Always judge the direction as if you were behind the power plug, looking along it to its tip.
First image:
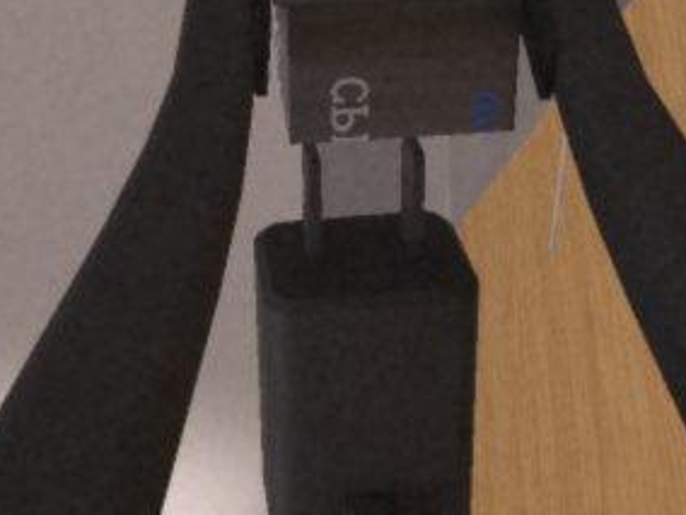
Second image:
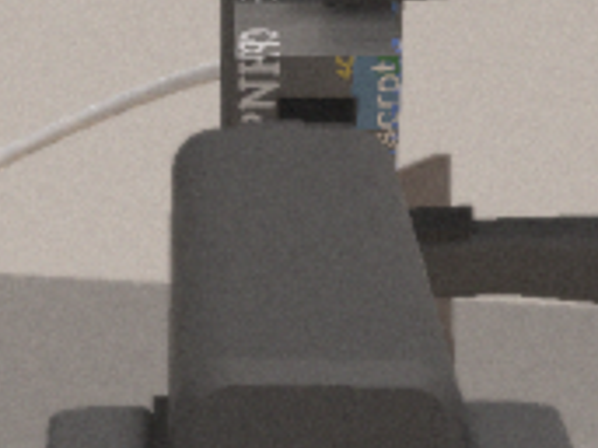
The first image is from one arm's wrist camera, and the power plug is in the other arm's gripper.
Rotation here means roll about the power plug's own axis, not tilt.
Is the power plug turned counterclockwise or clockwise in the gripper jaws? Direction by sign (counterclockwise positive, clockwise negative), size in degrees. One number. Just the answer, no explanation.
-2
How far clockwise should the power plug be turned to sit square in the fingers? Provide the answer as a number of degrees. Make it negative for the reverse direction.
-2
